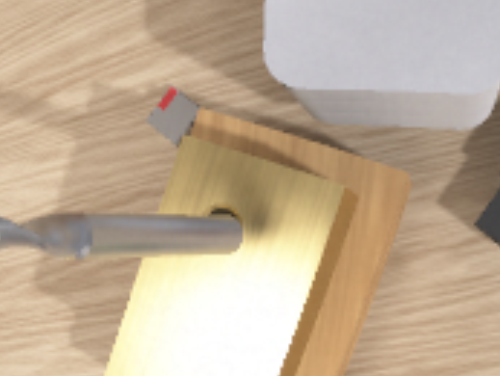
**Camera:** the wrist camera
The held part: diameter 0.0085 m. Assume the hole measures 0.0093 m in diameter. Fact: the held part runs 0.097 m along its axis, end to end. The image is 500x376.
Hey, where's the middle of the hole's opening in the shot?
[220, 226]
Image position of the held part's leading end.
[230, 235]
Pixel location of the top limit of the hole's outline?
[222, 207]
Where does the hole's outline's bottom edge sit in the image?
[218, 245]
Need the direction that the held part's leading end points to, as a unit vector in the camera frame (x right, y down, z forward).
[0.74, -0.02, 0.68]
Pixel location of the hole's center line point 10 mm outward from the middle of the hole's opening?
[206, 224]
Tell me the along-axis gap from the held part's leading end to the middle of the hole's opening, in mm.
12.4
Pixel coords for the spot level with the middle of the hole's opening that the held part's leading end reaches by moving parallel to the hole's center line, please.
[245, 236]
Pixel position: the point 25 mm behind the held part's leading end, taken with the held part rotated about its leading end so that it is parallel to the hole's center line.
[191, 231]
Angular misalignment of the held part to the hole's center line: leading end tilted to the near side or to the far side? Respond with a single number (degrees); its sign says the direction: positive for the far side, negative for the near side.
-22
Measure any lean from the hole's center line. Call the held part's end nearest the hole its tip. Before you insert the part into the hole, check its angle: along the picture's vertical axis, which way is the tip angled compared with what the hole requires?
Up
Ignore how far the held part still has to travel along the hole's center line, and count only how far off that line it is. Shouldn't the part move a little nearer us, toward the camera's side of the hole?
No
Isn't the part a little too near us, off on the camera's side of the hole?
Yes
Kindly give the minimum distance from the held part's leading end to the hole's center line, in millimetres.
6.9
